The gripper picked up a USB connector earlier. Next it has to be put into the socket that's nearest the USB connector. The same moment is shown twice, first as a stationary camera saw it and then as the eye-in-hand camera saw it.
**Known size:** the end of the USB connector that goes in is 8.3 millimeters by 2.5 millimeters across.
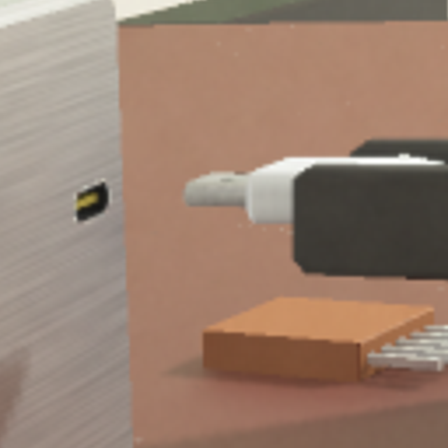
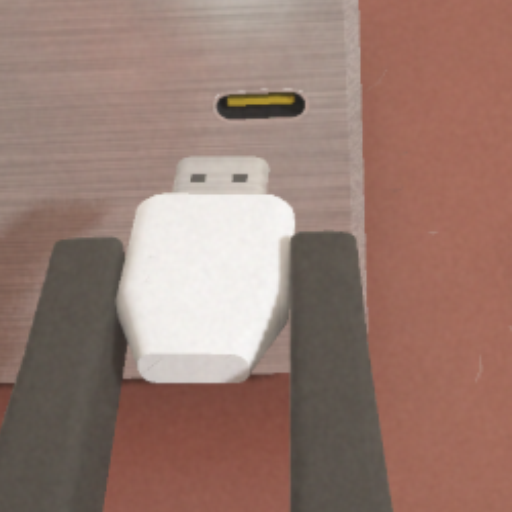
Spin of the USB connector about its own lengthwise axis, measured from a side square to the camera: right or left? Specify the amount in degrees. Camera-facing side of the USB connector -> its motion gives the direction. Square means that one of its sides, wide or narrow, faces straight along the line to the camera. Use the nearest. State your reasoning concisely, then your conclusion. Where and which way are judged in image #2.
Across its tip, its midline runs from [178, 166] to [268, 166]
Square to the camera, that would run from [178, 159] to [268, 173]
So it's rolled about 11° left
So: 11° left
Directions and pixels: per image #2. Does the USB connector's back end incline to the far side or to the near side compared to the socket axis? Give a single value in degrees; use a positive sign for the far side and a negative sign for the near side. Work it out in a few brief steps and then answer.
Tip at [223, 166]
20 mm back along its center line: [200, 324]
If it were straight, that would be at [208, 326]
The difference has a component of 1.8 px to the near side
At about 9.04 px/mm, that's 1.8 / 9.04 = 0.2 mm
Its back end leans asin(0.2 / 20) = 1° that way, so its tip points to the far side
So: -1
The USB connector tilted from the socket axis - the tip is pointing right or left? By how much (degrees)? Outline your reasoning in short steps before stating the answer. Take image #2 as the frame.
Tip at [223, 166]
20 mm back along its center line: [200, 324]
If it were straight, that would be at [208, 326]
The difference has a component of 8.7 px left
At about 13.05 px/mm, that's 8.7 / 13.05 = 0.7 mm
Its back end leans asin(0.7 / 20) = 2° that way, so its tip points right
So: 2° right
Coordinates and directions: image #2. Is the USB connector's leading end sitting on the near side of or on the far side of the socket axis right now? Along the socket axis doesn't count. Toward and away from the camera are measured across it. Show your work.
Image #2: tip at [223, 166], socket at [260, 105]
Image #1: tip at [199, 189], socket at [91, 202]
Let g be the gap along the axis, d the offset away from image #2's camera, and s the offset to the right in image #2
s ≈ -3.1 mm
In image #2 it looks 5.7 mm out along the axis: 0.57 g + 0.82 d + 0.02 s = 5.7
In image #1 it looks 10.1 mm out along the axis: 0.93 g + 0.01 d + 0.37 s = 10.1
Solving: g = 12.1 mm, d = -1.4 mm
So: near side
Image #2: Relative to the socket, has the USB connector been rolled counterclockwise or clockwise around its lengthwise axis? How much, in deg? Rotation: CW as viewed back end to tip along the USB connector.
2° clockwise
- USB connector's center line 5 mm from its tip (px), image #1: [250, 190]
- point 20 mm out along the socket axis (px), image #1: [290, 206]
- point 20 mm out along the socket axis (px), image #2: [253, 239]
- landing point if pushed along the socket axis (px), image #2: [230, 90]
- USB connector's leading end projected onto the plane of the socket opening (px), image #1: [79, 188]
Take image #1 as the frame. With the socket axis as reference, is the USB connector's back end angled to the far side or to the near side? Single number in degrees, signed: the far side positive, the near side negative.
-2
